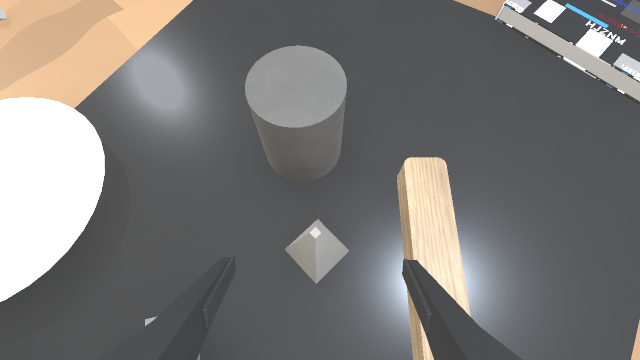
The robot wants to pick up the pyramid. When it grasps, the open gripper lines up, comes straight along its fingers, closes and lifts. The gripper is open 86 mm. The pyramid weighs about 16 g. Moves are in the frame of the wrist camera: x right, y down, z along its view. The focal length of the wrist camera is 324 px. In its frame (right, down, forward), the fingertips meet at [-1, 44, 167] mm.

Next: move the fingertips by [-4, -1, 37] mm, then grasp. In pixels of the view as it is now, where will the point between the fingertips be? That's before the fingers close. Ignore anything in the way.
[311, 247]

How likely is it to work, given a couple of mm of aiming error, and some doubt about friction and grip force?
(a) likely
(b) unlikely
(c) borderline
c

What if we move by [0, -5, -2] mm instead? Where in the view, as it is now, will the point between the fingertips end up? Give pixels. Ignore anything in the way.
[318, 256]

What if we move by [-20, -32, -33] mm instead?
[269, 208]
